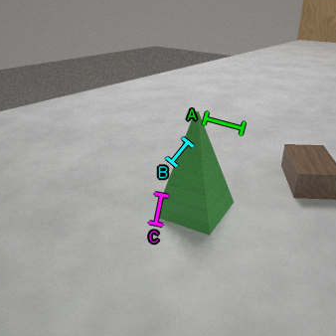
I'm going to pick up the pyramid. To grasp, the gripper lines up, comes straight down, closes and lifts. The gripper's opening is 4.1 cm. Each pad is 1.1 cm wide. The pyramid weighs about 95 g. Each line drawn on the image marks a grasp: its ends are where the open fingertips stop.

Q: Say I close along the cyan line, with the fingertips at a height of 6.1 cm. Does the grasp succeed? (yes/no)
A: yes
